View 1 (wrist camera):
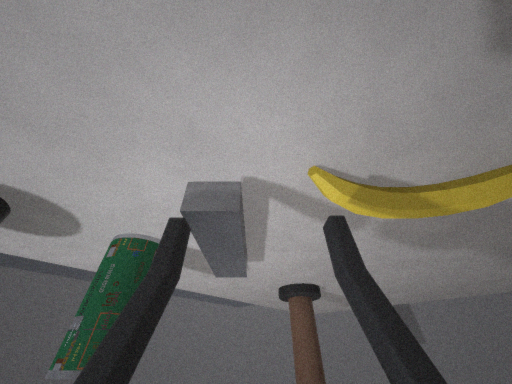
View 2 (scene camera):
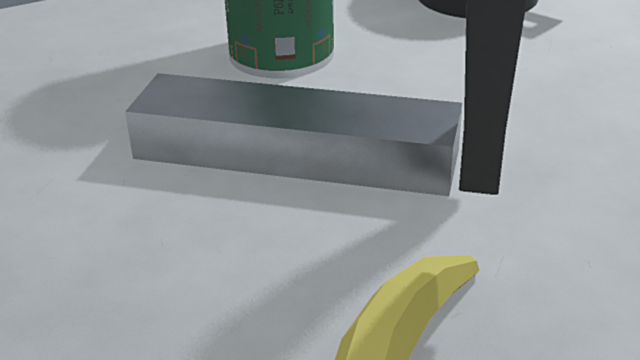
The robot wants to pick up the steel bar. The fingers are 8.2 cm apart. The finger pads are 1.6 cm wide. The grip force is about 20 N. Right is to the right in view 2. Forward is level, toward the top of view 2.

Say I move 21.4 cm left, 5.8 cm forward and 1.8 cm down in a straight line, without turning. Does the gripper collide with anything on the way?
No
